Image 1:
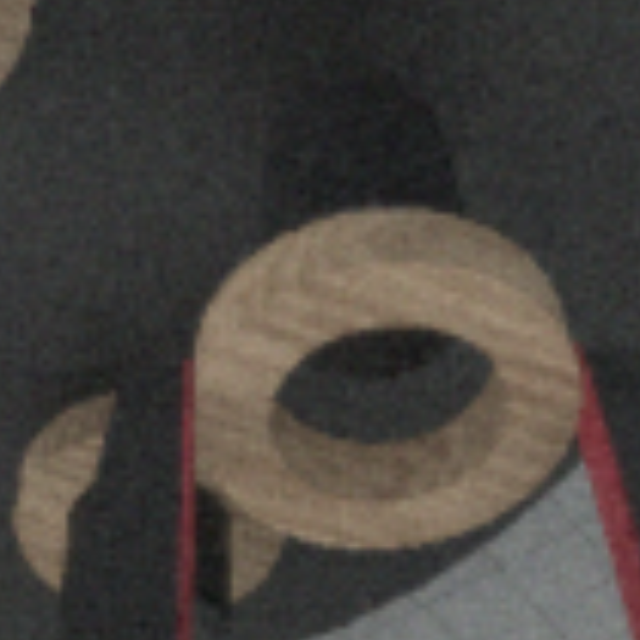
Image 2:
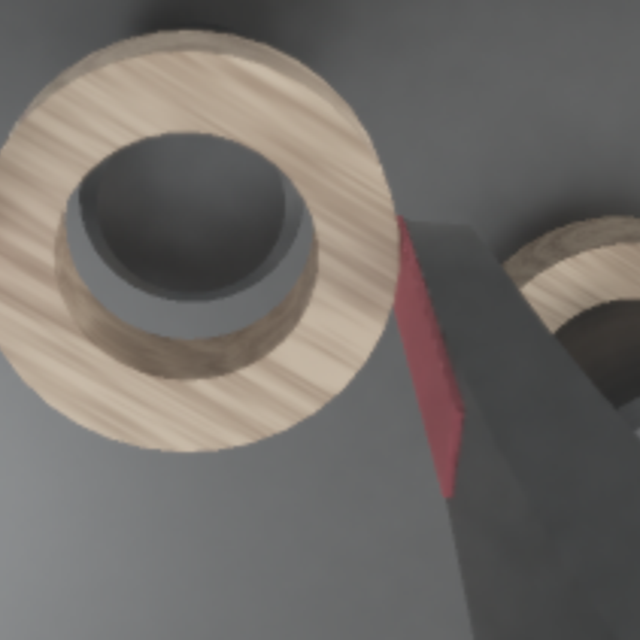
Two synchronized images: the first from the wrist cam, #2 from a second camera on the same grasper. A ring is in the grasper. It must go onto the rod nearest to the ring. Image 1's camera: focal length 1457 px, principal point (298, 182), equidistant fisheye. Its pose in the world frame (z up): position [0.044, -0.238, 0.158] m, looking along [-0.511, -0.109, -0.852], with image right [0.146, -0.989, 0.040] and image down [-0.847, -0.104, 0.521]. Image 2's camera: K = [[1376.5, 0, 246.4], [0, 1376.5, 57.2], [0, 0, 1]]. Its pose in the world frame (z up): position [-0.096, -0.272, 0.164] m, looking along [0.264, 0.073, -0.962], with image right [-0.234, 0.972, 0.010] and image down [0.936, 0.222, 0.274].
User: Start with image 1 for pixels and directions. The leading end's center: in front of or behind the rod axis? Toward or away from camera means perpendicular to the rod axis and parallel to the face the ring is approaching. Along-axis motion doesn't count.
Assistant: behind

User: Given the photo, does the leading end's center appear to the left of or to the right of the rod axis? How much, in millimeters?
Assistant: 0 mm
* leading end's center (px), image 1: (381, 360)
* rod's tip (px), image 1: (375, 307)
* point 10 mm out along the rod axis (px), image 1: (384, 366)
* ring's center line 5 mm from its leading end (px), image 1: (386, 393)
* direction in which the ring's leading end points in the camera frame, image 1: [-0.04, -0.56, 0.83]
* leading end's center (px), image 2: (189, 224)
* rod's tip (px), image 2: (191, 207)
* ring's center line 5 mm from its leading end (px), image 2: (187, 243)
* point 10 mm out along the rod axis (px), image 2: (188, 247)
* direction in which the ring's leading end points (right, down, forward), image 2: [-0.01, -0.24, 0.97]
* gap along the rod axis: 7 mm
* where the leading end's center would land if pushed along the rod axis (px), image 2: (191, 195)
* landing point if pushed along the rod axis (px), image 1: (375, 317)
